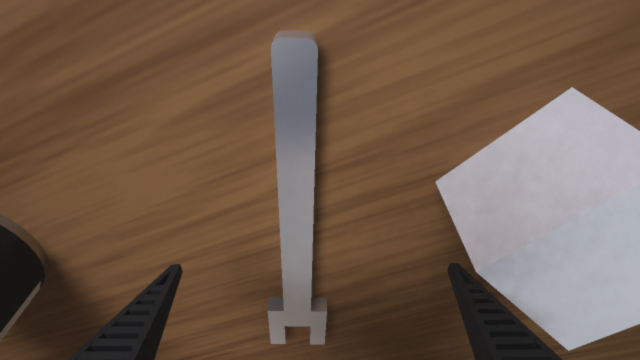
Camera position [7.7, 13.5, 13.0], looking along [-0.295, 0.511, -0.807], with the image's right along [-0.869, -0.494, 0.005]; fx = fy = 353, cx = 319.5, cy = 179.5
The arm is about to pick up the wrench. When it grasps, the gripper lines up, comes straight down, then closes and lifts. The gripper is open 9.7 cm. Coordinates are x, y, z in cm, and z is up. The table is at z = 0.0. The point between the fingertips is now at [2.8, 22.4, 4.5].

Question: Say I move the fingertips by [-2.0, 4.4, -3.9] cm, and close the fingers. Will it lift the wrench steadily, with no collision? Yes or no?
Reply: Yes

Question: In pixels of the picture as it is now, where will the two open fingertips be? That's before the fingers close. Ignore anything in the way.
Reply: [218, 269] and [399, 268]
